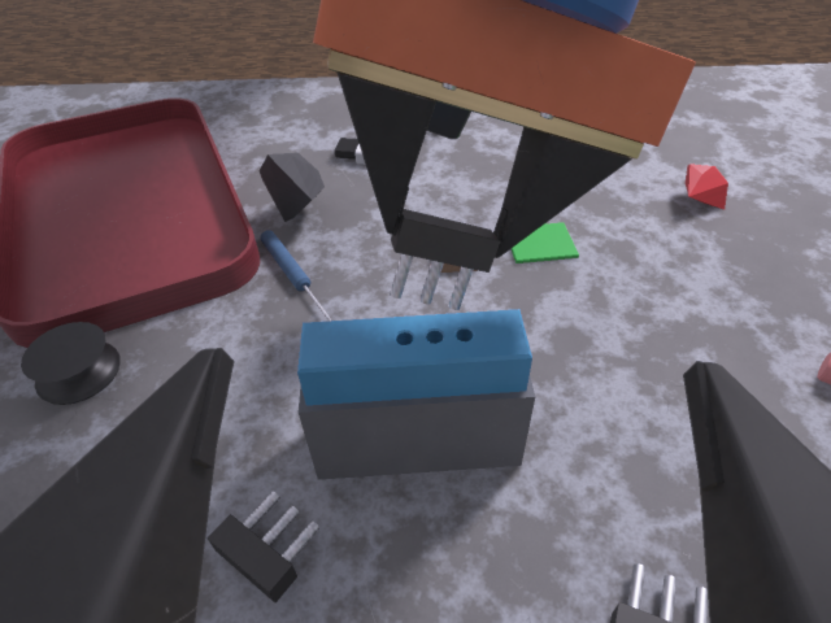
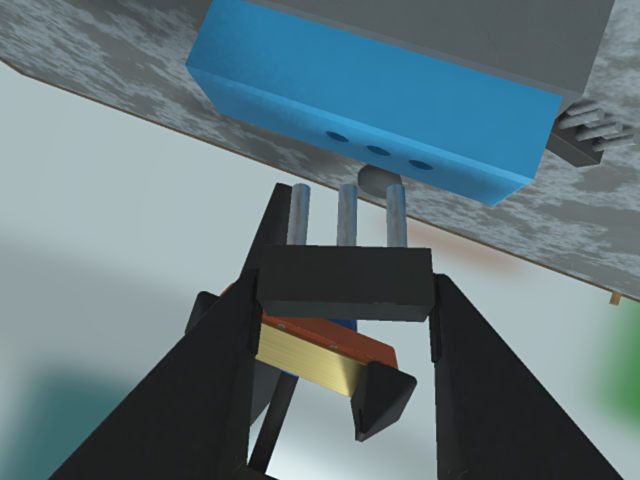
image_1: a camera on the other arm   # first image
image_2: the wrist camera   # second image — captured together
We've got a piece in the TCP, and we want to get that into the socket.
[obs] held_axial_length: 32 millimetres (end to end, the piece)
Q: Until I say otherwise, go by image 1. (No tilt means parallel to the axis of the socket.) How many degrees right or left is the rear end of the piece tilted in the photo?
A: 17° right.

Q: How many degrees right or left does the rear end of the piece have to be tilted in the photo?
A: 17° left.

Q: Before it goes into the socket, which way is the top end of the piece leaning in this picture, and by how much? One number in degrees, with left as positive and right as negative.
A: -17°

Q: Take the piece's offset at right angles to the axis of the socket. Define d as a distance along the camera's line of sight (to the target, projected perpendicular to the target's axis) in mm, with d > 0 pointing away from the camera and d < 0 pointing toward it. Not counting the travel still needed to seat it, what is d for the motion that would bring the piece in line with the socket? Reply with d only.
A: -5.7

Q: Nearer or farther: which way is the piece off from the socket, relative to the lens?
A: Farther

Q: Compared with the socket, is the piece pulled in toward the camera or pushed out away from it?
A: Pushed out

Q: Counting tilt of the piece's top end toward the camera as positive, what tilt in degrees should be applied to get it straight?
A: 22°

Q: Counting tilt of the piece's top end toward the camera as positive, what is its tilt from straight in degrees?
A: -22°

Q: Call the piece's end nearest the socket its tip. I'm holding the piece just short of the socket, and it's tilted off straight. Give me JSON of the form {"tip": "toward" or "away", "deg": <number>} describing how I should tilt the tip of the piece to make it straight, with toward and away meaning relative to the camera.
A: {"tip": "away", "deg": 22}

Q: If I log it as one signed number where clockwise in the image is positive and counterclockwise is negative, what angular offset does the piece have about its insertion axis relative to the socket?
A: -2°

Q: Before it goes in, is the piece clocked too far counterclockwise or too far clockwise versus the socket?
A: counterclockwise

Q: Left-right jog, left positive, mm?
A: -3.6 mm
